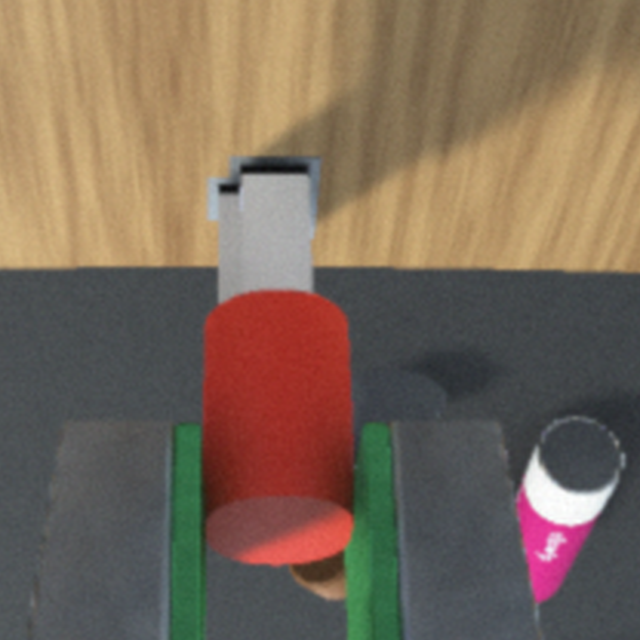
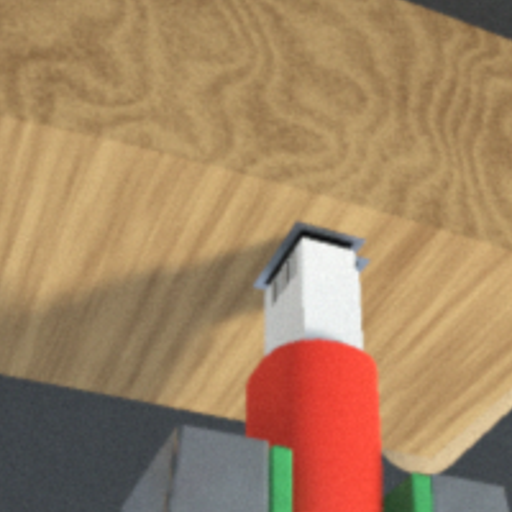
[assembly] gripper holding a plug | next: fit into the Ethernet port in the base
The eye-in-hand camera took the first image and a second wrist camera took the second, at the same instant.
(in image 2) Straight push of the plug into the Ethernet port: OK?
Yes. It's lined up and straight, so guide it straight in.
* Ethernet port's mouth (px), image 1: [273, 199]
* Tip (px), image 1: [273, 207]
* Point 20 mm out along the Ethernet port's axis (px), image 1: [276, 367]
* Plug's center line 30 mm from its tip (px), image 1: [278, 474]
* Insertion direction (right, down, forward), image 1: [0.00, -0.90, 0.44]
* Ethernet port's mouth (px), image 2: [307, 263]
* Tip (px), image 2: [308, 270]
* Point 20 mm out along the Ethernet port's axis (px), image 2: [310, 405]
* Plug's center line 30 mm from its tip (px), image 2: [313, 494]
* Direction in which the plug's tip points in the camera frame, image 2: [0.00, -0.90, 0.44]
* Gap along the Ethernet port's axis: 1.1 mm
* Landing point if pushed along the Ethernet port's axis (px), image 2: [308, 263]
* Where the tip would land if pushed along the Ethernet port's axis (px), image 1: [272, 199]
